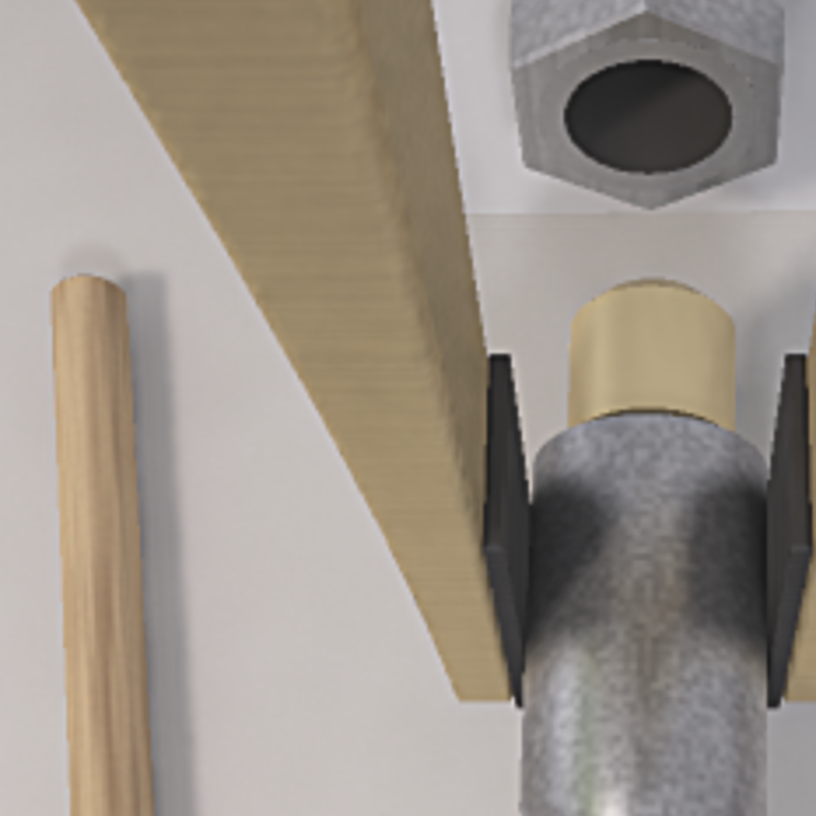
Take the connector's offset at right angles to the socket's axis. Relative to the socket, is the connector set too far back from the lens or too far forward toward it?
Too far back from the lens, 5.1 mm.
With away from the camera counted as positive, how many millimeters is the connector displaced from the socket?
5.1 mm
